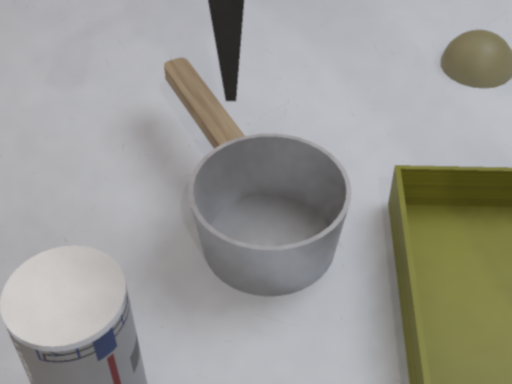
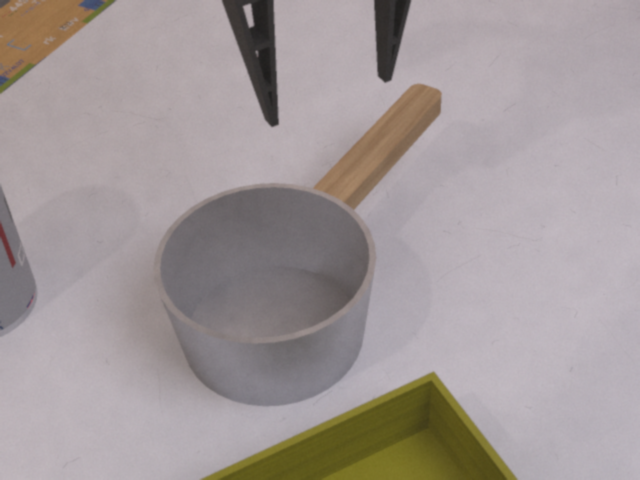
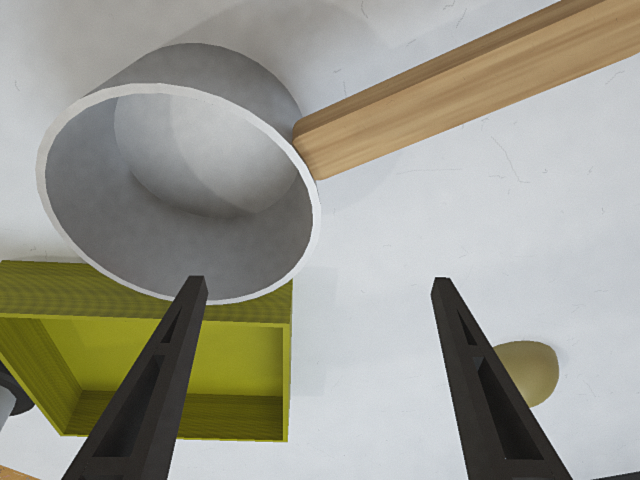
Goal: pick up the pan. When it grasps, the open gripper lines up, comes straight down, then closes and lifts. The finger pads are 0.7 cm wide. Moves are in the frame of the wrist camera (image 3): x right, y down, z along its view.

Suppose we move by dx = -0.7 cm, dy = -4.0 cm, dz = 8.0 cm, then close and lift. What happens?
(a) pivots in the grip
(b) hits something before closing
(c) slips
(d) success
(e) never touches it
d

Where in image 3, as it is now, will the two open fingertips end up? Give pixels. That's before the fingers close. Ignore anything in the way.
[235, 180] and [373, 181]

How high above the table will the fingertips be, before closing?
3.7 cm

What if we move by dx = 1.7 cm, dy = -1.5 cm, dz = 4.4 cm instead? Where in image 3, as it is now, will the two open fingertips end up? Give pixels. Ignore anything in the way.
[279, 233] and [446, 234]

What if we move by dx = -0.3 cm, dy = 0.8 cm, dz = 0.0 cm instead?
[196, 312] and [422, 314]
